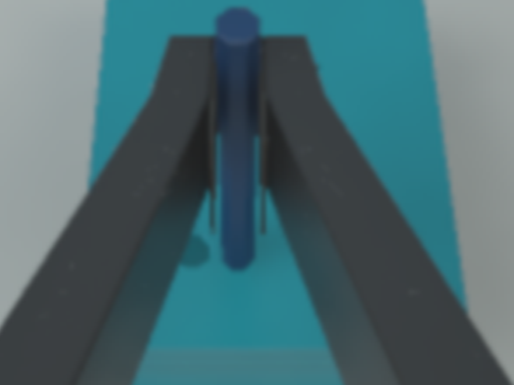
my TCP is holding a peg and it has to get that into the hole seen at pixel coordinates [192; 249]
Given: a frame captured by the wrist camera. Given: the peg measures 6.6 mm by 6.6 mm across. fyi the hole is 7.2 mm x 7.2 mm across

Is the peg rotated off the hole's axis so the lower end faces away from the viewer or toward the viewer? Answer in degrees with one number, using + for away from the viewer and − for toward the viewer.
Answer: 0
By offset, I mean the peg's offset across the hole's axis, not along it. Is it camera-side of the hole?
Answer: Yes.
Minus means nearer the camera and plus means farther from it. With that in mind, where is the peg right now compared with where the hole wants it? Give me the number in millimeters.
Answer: -3 mm
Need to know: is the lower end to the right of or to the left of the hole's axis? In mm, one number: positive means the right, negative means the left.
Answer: 9
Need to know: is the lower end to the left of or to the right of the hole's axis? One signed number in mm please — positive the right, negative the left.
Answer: 9
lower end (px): (237, 256)
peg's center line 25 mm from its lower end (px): (237, 196)
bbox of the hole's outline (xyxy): [175, 234, 210, 266]
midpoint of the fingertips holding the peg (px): (237, 78)
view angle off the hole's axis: 26 deg
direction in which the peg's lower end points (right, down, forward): [0.00, 0.61, 0.80]
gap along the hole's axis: 2 mm
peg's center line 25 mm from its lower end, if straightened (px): (237, 196)
